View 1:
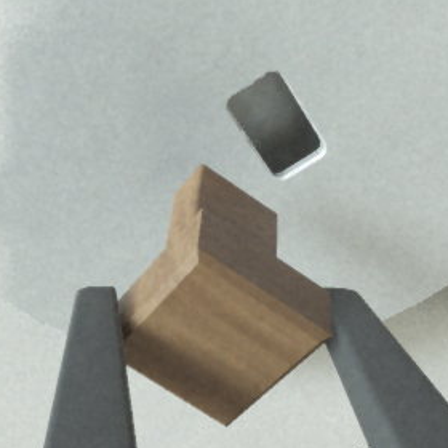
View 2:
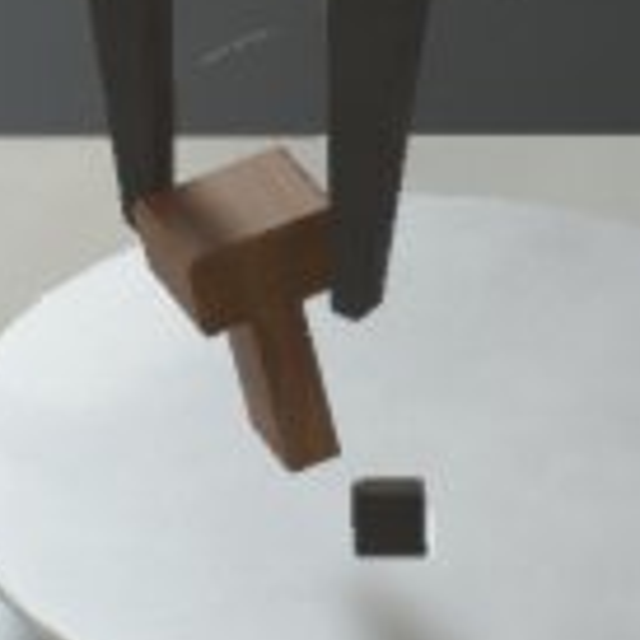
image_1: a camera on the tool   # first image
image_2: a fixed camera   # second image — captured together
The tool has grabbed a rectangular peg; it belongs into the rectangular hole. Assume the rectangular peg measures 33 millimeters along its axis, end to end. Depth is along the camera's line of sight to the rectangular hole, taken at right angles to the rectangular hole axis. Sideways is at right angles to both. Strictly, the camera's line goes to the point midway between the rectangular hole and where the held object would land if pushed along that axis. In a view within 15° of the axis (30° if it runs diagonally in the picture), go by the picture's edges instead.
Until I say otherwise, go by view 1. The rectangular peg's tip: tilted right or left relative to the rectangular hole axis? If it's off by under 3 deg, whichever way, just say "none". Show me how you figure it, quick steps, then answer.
Tip at x=225, y=205
30 mm back along its center line: x=213, y=334
If it were straight, that would be at x=266, y=318
The difference has a component of 55.1 px left
At about 8.61 px/mm, that's 55.1 / 8.61 = 6.4 mm
Its back end leans asin(6.4 / 30) = 12° that way, so its tip points right
Answer: right
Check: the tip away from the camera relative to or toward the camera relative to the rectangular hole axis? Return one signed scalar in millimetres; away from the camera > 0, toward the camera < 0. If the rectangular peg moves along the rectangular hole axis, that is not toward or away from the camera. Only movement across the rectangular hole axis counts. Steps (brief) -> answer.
View 1: tip at x=225, y=205, rectangular hole at x=277, y=127
View 2: tip at x=296, y=439, rectangular hole at x=391, y=517
Let g be the gap along the axis, d the offset away from view 1's camera, and s the offset to the right in view 1
s ≈ -10.9 mm
In view 1 it looks 6.1 mm out along the axis: 0.43 g + 0.9 d + 0.07 s = 6.1
In view 2 it looks 9.0 mm out along the axis: 0.81 g - 0.58 d - 0.08 s = 9.0
Solving: g = 11.5 mm, d = 2.1 mm
Answer: 2.1
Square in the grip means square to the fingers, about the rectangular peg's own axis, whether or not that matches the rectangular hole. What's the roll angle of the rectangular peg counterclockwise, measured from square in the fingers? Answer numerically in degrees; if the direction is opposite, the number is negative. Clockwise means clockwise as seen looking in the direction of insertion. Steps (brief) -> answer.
Across its tip, its midline runs from x=187, y=179 to x=263, y=230
Square in the fingers, that would run from x=177, y=200 to x=274, y=210
So it's rolled about 31° clockwise
Answer: -31
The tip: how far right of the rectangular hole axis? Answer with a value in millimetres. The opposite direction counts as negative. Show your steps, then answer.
Tip at x=225, y=205, rectangular hole at x=277, y=127
Gap along the axis ≈ 11.7 mm
Pushed straight in, it lands at x=213, y=171
Its miss has a component of 75.7 px left
Scale that way ≈ 6.91 px/mm
Offset = 75.7 / 6.91 = 11.0 mm
Answer: -11.0
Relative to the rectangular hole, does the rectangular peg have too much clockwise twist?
No.
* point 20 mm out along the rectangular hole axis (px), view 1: x=307, y=184
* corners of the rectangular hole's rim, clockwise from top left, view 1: x=225, y=103, x=277, y=68, x=327, y=150, x=276, y=182
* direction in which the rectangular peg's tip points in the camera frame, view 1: [0.20, -0.61, 0.76]
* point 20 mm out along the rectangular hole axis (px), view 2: x=392, y=377
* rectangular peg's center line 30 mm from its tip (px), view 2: x=239, y=221
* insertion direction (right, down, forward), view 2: [0.02, 0.83, 0.55]
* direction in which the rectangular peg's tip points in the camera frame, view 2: [0.23, 0.84, 0.50]
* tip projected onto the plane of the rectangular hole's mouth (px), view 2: x=296, y=520
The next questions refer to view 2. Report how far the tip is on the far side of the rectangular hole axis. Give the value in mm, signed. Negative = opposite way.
-0.6
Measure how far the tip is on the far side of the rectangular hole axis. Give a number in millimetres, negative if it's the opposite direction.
-0.6
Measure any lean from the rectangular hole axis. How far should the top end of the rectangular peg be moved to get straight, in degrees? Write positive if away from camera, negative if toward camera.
-2°
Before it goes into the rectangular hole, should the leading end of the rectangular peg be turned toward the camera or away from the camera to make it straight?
away
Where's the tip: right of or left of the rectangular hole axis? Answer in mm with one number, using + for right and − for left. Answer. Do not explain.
-11.1
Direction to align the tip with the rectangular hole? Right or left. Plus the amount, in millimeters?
right, 11.1 mm
